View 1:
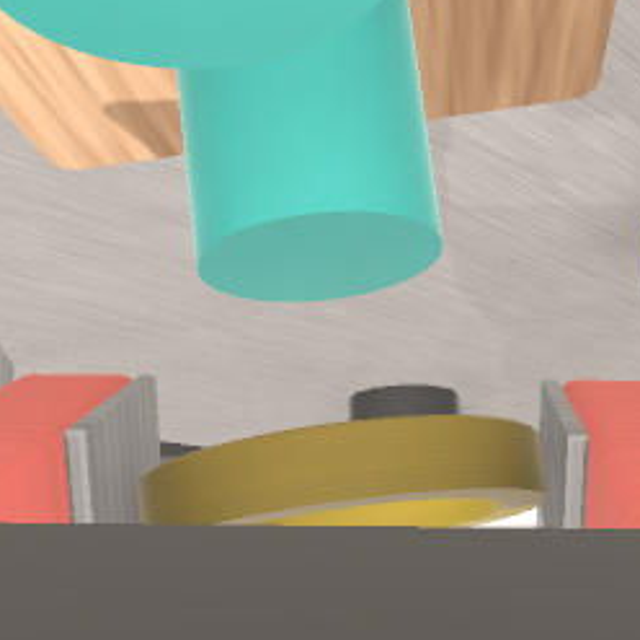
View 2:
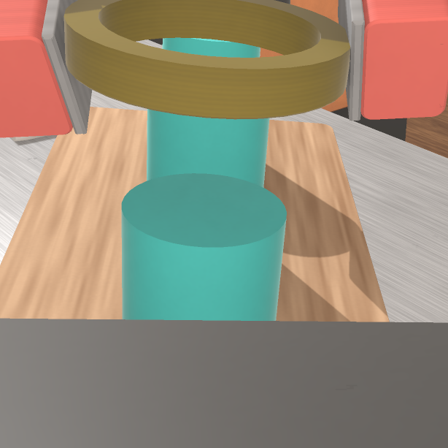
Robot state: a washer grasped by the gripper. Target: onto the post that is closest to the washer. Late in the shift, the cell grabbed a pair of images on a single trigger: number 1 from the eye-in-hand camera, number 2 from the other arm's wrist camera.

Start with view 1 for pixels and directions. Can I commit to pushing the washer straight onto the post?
Yes. It's lined up and straight, so guide it straight on.
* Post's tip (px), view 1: [321, 261]
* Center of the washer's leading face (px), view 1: [342, 463]
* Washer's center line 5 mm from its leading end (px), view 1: [348, 513]
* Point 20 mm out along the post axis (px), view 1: [345, 454]
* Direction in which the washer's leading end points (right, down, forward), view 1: [-0.14, -0.98, 0.15]
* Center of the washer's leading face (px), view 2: [209, 69]
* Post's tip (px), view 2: [205, 207]
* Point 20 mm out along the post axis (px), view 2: [211, 79]
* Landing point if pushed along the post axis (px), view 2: [203, 204]
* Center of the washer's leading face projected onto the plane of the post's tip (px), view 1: [316, 258]
